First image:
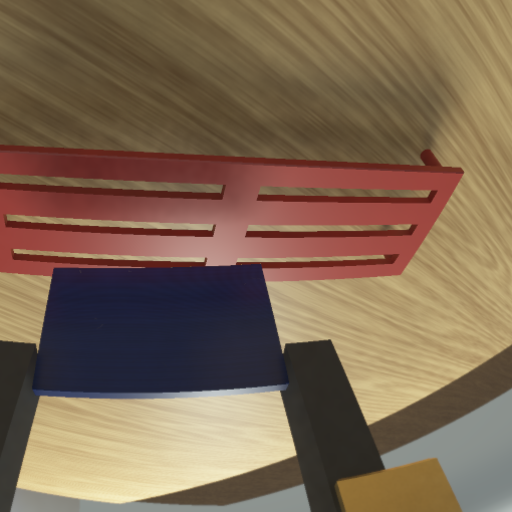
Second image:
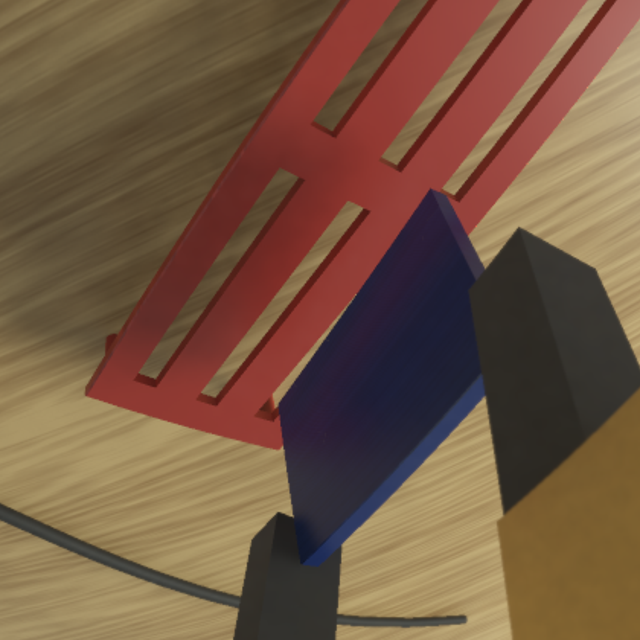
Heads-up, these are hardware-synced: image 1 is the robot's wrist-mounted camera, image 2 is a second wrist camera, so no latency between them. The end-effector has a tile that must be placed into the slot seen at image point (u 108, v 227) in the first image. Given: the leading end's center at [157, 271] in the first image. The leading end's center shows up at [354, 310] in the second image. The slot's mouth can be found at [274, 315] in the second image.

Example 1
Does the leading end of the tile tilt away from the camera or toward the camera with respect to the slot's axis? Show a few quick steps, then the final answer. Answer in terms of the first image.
If it were straight, the tile would be seen about 53° from end-on
It's seen about 48° from end-on
Its tail end leans 53 - 48 = 5° toward the camera, so its leading end points away from the camera
So: away

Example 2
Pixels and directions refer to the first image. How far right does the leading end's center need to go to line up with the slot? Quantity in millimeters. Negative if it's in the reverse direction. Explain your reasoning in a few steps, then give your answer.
Leading end at [157, 271], slot at [108, 227]
Gap along the axis ≈ 10.2 mm
Pushed straight in, it lands at [156, 246]
Its miss has a component of 48.0 px right
Scale that way ≈ 3.2 px/mm
Offset = 48.0 / 3.2 = 15.0 mm
So: -15.0

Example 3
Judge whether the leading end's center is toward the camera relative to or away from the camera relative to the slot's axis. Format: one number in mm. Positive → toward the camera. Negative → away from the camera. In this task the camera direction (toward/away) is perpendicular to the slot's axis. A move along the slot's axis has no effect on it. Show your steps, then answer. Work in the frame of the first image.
The first image: leading end at [157, 271], slot at [108, 227]
The second image: leading end at [354, 310], slot at [274, 315]
Let g be the gap along the axis, d the offset away from the first image's camera, and s the offset to the right in the first image
s ≈ 15.0 mm
In the first image it looks 12.6 mm out along the axis: 0.73 g + 0.68 d - 0.05 s = 12.6
In the second image it looks 16.1 mm across the axis (right is positive): 0.79 d + 0.62 s = 16.1
Solving: g = 10.3 mm, d = 8.6 mm
So: -8.6

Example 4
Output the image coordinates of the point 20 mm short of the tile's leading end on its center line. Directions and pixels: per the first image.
[159, 324]

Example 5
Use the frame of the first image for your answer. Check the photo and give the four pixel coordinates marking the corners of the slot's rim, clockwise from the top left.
[2, 214], [216, 224], [212, 237], [5, 227]

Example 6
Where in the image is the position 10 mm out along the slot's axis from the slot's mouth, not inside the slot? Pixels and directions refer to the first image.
[107, 252]

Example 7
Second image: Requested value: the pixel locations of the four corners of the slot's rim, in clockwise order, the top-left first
[348, 200], [371, 211], [216, 406], [195, 400]

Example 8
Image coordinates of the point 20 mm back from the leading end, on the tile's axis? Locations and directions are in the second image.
[372, 381]

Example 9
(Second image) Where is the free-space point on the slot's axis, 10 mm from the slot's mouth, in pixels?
[281, 347]

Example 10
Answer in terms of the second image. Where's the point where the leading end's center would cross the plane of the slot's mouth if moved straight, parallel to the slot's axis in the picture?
[342, 279]
